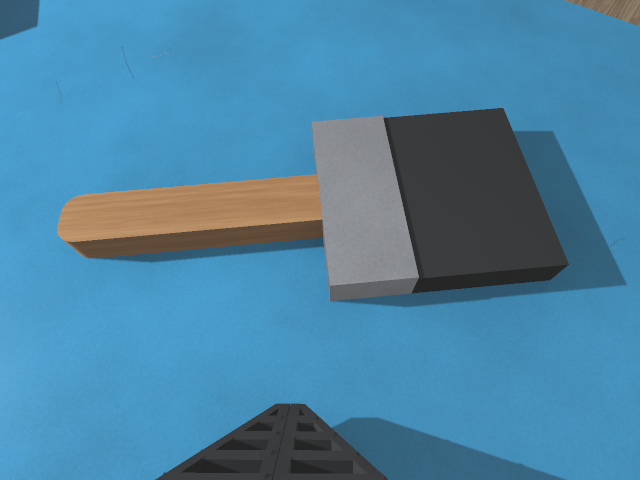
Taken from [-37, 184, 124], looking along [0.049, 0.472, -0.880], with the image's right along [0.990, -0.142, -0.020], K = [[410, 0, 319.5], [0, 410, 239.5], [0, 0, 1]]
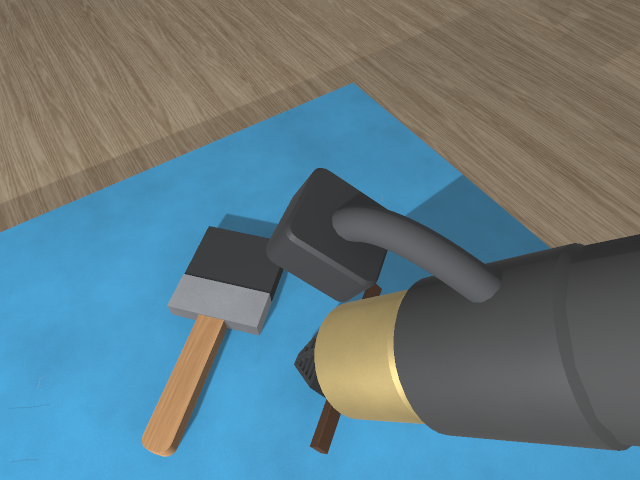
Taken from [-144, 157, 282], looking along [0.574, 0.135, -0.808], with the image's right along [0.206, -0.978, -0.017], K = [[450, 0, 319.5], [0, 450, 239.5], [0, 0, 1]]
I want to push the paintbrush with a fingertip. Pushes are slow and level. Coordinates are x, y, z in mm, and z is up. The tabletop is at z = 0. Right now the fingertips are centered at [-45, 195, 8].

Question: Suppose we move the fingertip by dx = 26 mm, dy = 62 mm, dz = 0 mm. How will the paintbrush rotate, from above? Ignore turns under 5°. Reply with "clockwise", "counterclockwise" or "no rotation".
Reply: no rotation

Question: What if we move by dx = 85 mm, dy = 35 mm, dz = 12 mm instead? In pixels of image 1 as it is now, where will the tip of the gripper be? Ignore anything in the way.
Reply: [568, 237]

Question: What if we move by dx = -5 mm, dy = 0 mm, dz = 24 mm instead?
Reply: [258, 412]

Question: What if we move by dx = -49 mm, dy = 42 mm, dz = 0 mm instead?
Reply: [114, 296]

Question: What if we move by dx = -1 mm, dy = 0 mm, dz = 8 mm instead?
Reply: [285, 416]
